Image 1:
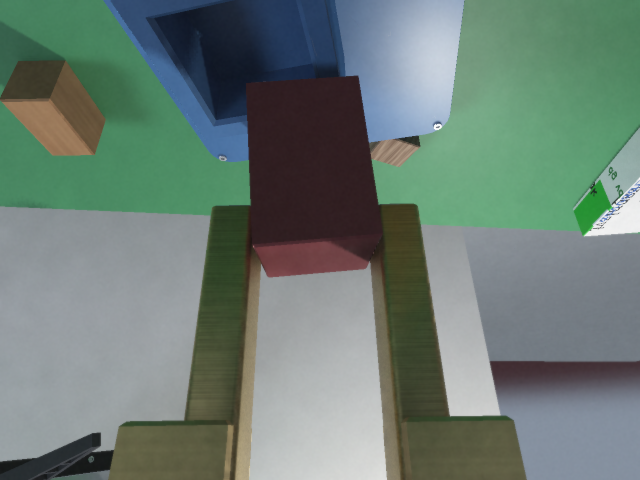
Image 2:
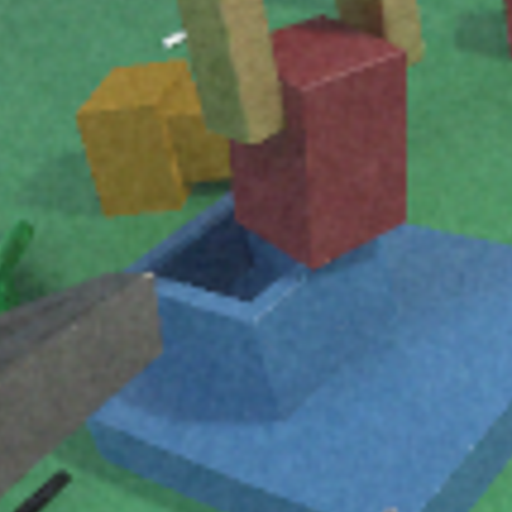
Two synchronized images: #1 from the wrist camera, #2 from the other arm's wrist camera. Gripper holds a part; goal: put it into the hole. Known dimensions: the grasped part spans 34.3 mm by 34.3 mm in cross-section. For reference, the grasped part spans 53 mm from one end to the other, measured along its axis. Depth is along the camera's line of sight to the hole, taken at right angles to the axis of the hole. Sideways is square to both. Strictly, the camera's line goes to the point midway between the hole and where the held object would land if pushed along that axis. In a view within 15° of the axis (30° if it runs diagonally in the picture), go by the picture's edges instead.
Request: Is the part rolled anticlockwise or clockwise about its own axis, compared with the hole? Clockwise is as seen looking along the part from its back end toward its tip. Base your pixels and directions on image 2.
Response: Clockwise
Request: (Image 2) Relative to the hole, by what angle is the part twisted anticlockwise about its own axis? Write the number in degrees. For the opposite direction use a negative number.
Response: -12
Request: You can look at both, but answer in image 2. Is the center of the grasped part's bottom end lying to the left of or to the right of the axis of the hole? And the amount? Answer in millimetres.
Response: 22.7 mm right
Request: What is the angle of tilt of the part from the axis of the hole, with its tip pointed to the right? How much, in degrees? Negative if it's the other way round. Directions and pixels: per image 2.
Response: -8
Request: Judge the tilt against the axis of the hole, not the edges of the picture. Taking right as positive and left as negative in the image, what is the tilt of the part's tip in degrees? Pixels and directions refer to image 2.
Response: -8°
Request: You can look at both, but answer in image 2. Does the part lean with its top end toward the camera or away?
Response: toward
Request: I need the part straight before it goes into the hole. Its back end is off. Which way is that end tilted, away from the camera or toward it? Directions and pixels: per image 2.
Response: Toward the camera.
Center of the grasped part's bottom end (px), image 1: [303, 113]
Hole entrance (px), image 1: [247, 68]
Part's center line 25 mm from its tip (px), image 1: [309, 177]
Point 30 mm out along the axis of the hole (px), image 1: [239, 142]
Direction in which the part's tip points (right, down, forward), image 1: [-0.09, -0.94, 0.33]
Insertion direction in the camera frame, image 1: [-0.01, -0.89, 0.46]
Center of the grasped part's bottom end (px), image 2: [320, 223]
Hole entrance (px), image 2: [243, 247]
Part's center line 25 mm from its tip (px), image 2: [316, 143]
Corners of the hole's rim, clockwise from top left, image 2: [148, 269], [238, 202], [339, 224], [249, 299]
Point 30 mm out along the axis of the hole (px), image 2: [219, 151]
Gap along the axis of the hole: 3.7 mm
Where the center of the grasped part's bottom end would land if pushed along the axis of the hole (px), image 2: [322, 234]
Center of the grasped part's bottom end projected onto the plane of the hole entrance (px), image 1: [303, 105]
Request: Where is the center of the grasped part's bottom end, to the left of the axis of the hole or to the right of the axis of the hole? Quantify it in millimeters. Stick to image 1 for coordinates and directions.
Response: 19.1 mm right
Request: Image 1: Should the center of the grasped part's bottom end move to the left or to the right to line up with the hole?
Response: Left
